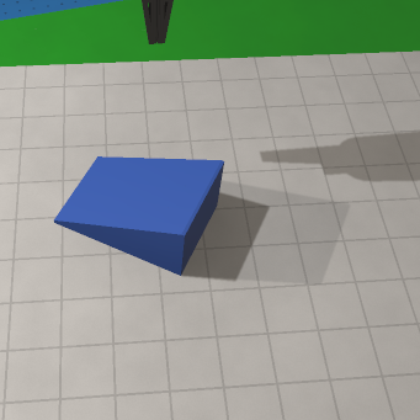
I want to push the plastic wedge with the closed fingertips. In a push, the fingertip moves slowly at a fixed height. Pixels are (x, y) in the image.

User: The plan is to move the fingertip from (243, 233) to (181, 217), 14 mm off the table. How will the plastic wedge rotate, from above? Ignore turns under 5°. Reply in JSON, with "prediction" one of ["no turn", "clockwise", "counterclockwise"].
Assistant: {"prediction": "no turn"}
